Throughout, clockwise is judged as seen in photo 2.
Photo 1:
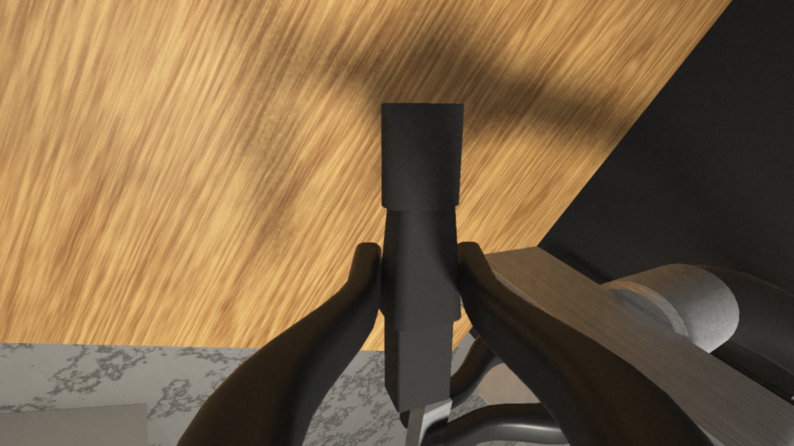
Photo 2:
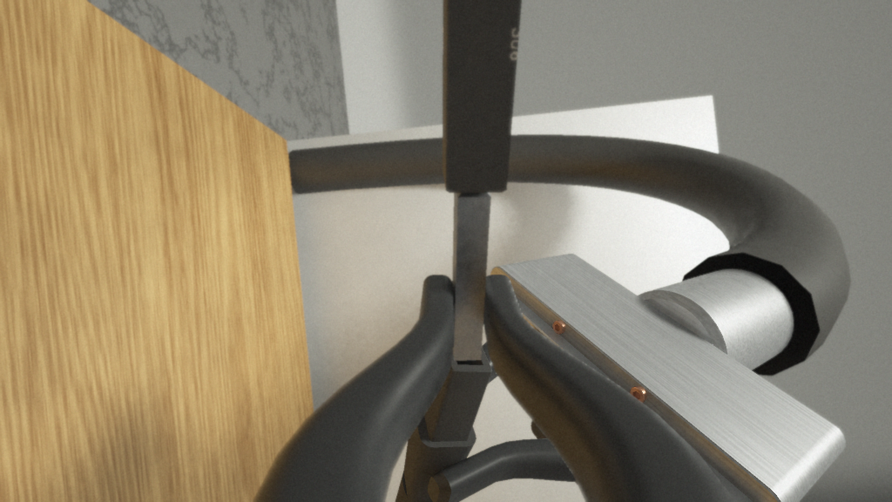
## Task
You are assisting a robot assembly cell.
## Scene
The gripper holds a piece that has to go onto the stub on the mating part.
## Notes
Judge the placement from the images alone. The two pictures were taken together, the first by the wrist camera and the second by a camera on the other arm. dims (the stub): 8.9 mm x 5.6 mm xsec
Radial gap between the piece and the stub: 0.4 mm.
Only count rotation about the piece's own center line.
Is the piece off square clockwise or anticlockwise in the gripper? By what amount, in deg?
clockwise, 20.5°
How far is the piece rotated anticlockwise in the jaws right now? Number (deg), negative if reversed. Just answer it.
-20.5
